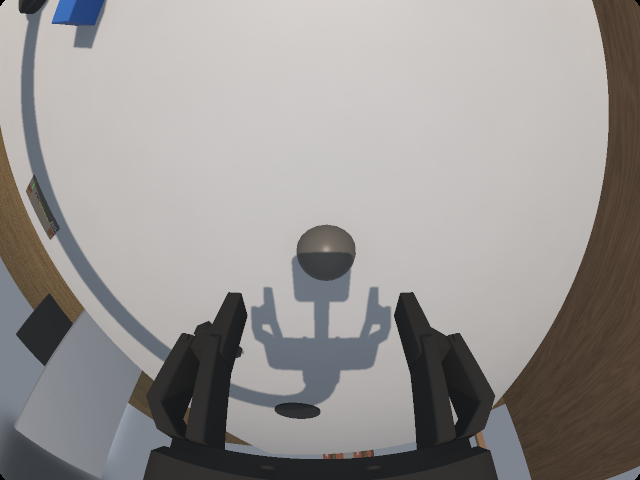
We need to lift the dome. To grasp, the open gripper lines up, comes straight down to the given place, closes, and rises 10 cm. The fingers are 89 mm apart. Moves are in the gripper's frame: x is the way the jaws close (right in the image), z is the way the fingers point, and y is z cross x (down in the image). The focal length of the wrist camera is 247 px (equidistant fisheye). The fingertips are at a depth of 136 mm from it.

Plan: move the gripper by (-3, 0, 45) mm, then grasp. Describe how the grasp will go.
The fingers miss it, and close on air.

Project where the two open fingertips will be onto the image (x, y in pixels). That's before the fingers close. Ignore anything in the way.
(255, 260) and (378, 260)

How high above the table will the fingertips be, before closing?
30 mm

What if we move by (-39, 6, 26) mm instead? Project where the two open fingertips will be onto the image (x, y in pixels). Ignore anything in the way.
(204, 281) and (328, 285)

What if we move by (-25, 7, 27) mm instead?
(222, 283) and (349, 285)

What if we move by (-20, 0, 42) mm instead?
(232, 263) and (354, 264)

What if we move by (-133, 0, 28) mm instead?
(115, 267) and (197, 272)

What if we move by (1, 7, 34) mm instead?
(259, 277) and (385, 277)

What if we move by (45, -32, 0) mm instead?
(321, 261) and (477, 258)

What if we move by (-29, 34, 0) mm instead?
(216, 335) and (344, 341)

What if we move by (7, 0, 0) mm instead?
(256, 305) and (408, 304)
